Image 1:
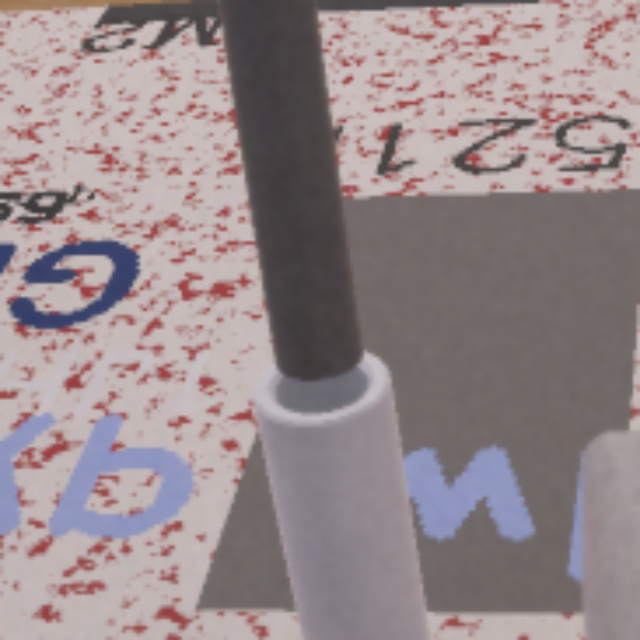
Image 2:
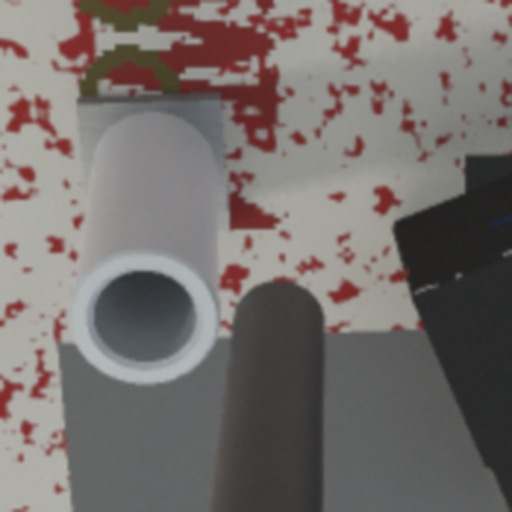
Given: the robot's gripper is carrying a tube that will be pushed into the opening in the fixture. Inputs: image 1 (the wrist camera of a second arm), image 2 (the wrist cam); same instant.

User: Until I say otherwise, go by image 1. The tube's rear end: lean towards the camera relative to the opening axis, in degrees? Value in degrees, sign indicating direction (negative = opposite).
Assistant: -4

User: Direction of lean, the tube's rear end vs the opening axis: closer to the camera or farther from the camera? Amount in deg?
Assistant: farther, 4°

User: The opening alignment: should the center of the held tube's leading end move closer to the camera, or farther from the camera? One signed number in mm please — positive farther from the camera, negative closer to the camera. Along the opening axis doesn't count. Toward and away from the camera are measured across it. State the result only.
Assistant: 13
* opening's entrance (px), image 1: (320, 382)
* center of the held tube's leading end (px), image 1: (319, 357)
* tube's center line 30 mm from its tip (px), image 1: (274, 56)
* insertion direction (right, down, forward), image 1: [0.09, 0.86, 0.50]
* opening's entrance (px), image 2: (145, 319)
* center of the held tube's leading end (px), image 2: (279, 322)
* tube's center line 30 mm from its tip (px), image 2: (269, 469)
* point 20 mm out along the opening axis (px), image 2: (139, 404)
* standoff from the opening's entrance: 12 mm
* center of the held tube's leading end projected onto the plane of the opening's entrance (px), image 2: (274, 277)
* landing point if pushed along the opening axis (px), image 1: (337, 456)

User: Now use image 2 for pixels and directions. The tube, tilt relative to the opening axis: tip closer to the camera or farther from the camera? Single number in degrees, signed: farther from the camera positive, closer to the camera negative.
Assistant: 0

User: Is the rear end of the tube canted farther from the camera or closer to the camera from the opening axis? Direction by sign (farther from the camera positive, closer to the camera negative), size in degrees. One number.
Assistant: 0

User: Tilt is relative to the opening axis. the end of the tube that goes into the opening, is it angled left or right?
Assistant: right
